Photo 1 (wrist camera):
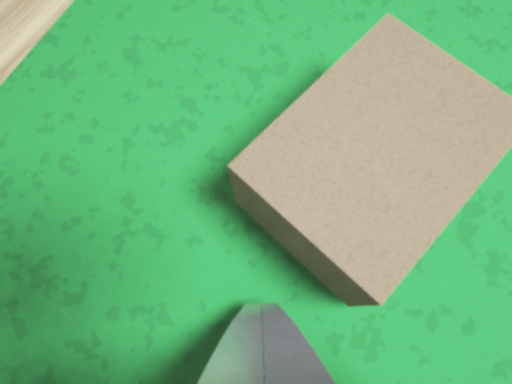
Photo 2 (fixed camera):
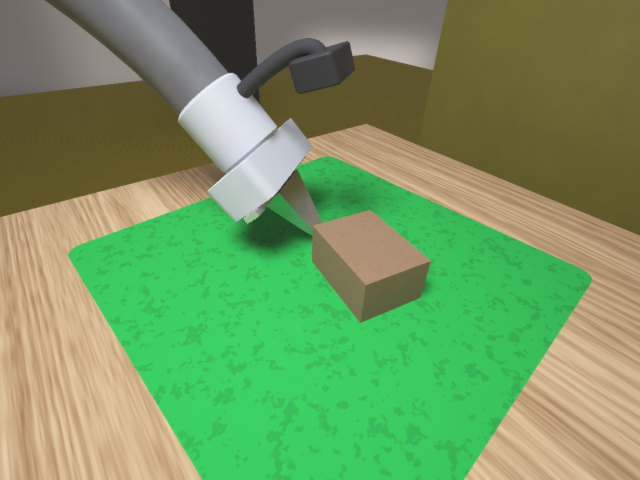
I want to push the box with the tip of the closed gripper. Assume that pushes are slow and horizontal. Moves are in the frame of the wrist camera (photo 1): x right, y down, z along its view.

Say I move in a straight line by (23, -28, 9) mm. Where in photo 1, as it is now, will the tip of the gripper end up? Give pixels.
(316, 234)

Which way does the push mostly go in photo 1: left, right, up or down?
up

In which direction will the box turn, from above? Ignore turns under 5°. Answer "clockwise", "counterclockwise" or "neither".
neither

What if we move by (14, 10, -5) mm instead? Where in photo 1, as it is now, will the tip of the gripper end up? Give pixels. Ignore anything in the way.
(299, 338)

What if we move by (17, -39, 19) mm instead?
(299, 206)

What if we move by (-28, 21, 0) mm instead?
(189, 361)
